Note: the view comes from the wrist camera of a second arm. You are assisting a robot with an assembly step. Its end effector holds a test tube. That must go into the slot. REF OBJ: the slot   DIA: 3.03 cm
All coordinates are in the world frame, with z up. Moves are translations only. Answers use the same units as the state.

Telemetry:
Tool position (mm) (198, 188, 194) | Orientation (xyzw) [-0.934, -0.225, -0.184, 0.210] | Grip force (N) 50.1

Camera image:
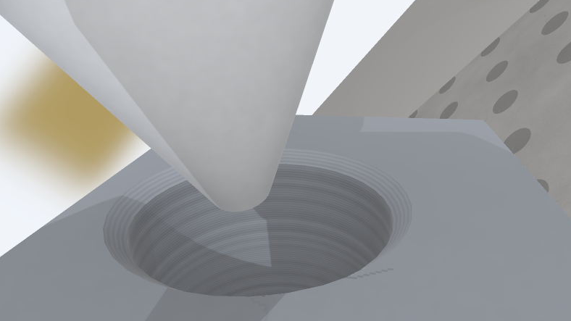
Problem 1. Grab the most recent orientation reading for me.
[-0.934, -0.225, -0.184, 0.210]
